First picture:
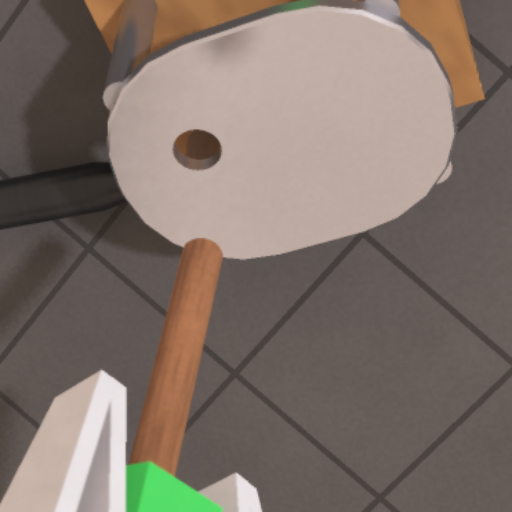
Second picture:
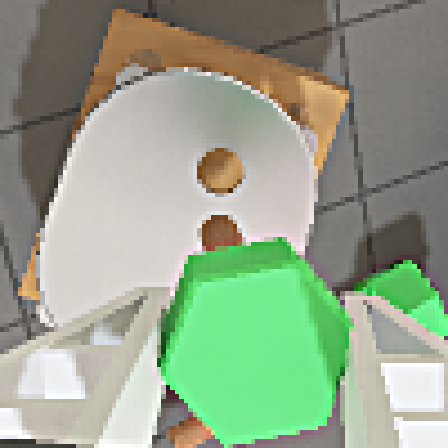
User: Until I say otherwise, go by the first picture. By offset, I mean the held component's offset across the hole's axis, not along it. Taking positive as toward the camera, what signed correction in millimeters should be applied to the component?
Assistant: -2.2 mm
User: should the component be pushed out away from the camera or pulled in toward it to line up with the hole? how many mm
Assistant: pushed out away from the camera, 2.2 mm
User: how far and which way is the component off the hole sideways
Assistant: 2.1 mm right
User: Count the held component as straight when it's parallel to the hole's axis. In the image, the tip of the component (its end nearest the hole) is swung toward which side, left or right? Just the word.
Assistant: right
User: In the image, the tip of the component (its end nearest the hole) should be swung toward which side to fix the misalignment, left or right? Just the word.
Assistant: left
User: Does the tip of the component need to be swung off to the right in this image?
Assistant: No.
